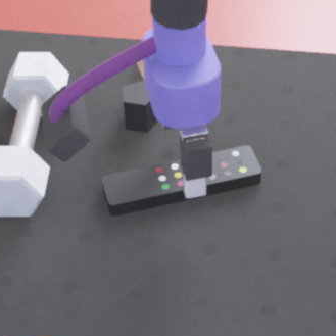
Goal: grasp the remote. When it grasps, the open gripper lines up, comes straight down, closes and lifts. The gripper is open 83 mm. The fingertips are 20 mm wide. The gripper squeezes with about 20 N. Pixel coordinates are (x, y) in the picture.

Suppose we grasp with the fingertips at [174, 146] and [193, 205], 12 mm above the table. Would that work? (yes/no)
yes
